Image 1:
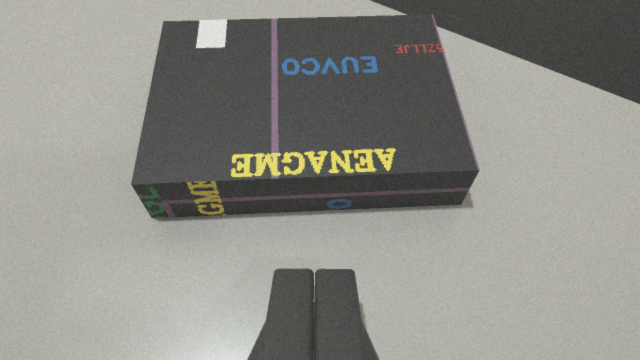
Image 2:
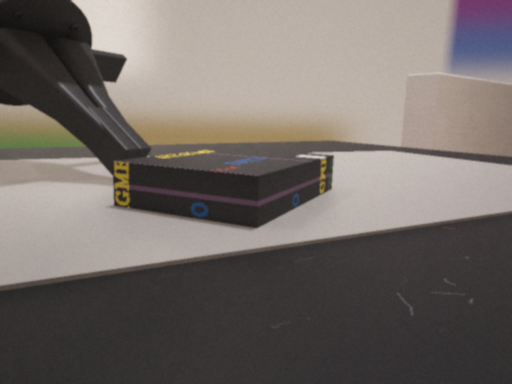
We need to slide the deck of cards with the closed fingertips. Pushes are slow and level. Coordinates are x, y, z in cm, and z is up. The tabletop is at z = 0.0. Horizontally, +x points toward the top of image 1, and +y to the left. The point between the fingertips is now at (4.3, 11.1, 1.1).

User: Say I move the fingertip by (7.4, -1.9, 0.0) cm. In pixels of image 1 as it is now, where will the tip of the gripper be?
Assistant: (375, 76)

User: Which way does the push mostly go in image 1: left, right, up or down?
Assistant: up

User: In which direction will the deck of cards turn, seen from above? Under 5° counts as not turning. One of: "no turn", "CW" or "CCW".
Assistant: CCW
